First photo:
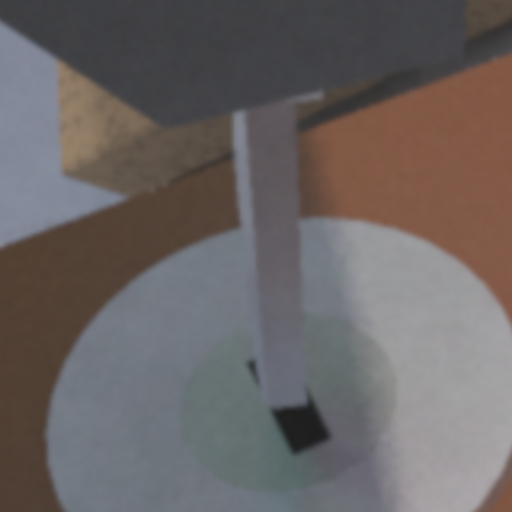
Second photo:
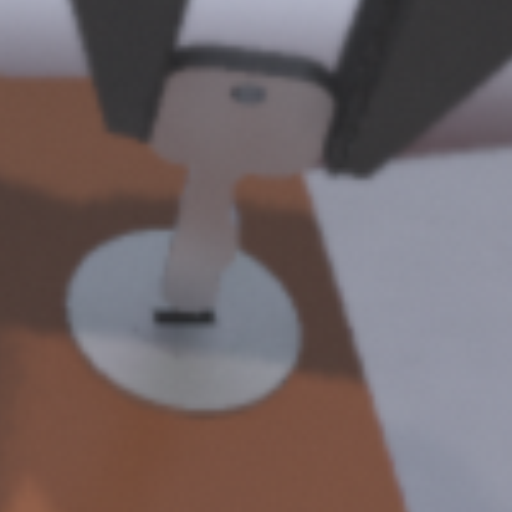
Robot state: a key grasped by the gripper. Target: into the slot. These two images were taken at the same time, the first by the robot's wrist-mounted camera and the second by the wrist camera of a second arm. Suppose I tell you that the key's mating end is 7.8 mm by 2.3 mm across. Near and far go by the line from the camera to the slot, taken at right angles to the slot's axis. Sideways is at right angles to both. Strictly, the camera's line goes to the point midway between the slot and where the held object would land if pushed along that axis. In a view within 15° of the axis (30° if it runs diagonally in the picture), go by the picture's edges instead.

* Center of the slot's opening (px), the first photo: (289, 400)
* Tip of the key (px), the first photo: (278, 380)
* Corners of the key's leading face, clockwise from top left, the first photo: (256, 367), (294, 363), (300, 393), (262, 397)
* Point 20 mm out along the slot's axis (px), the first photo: (193, 200)
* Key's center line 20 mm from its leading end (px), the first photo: (265, 177)
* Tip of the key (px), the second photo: (188, 304)
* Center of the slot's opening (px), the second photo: (184, 317)
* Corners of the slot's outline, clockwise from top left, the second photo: (151, 310), (213, 309), (217, 325), (155, 326)
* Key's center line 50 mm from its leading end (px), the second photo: (250, 78)
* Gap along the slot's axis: 2 mm
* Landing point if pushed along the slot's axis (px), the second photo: (184, 317)
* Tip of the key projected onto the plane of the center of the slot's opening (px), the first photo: (288, 401)

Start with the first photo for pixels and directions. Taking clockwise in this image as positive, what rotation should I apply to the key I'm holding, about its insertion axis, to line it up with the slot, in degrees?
-12°

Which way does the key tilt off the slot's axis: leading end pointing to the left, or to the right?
Left

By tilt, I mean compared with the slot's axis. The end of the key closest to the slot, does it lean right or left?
It leans left.
